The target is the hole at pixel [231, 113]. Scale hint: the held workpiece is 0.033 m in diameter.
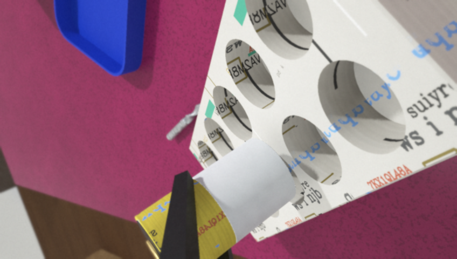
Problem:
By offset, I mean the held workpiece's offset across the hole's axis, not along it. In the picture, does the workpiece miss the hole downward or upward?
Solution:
It misses downward in the picture.
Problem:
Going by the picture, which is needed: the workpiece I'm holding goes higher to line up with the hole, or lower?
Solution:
higher
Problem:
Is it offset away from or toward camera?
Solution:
Toward
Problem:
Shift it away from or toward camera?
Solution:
Away
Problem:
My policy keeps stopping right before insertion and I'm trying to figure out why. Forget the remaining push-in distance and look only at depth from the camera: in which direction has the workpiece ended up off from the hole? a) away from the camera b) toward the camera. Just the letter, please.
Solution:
b
